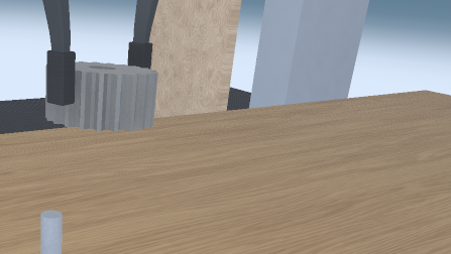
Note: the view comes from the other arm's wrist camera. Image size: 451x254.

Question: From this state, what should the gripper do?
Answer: Tilt the grasped gear's back end 3° nearer to the camera, pivoting on its bottom. Move the grasped gear 21.0 mm to the left and 20.8 mm nearer to the camera. Then guide it straight on.
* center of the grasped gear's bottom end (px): (99, 120)
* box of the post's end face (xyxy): [40, 210, 62, 218]
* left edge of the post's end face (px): (40, 213)
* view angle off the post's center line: 68°
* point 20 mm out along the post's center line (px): (51, 172)
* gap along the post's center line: 38.9 mm
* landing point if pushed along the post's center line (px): (96, 199)
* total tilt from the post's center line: 3°
